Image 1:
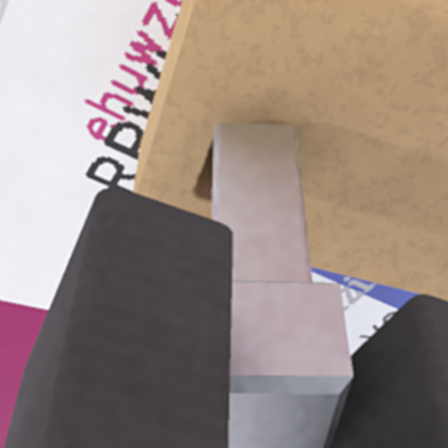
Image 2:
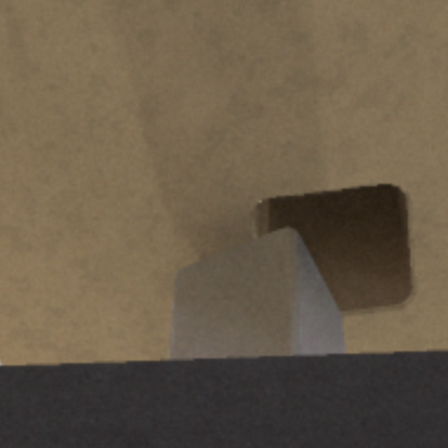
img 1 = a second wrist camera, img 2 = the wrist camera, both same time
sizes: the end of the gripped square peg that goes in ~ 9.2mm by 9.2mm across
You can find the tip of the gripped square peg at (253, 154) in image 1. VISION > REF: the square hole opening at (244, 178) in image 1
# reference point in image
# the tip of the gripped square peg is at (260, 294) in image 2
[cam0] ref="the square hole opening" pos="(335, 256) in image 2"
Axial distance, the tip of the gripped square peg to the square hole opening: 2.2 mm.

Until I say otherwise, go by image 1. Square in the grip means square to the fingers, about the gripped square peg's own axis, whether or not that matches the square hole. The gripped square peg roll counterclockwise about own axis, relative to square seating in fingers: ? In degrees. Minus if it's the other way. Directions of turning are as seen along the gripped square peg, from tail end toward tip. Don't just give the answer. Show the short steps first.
Across its tip, its midline runs from (217, 153) to (288, 155)
Square in the fingers, that would run from (220, 142) to (284, 166)
So it's rolled about 23° counterclockwise
So: +23
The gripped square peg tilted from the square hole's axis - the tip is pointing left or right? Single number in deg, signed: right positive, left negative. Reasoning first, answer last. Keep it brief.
Tip at (253, 154)
30 mm back along its center line: (261, 376)
If it were straight, that would be at (254, 374)
The difference has a component of 7.3 px right
At about 11.56 px/mm, that's 7.3 / 11.56 = 0.6 mm
Its tail end leans asin(0.6 / 30) = 1° that way, so its tip points left
So: -1
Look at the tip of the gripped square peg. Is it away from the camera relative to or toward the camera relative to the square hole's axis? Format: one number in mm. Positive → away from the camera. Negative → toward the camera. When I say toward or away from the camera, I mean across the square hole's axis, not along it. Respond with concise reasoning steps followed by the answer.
Image 1: tip at (253, 154), square hole at (244, 178)
Image 2: tip at (260, 294), square hole at (335, 256)
Let g be the gap along the axis, d the offset away from image 1's camera, and s the offset to the right in image 1
s ≈ 1.1 mm
In image 1 it looks -2.7 mm out along the axis: 0.65 g + 0.76 d - 0.01 s = -2.7
In image 2 it looks 2.1 mm out along the axis: 0.61 g - 0.3 d - 0.74 s = 2.1
Solving: g = 2.1 mm, d = -5.4 mm
So: -5.4
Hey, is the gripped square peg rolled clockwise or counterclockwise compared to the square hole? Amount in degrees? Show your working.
Across its tip, its midline runs from (217, 153) to (288, 155)
Matched to the square hole, that would run from (219, 144) to (286, 163)
So it's rolled about 17° counterclockwise
So: counterclockwise, 17°
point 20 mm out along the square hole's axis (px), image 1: (242, 304)
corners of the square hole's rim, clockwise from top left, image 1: (216, 133), (299, 158), (268, 217), (191, 196)
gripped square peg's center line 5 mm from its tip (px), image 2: (260, 341)
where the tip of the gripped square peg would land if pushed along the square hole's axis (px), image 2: (260, 274)
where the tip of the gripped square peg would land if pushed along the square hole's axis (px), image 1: (253, 142)
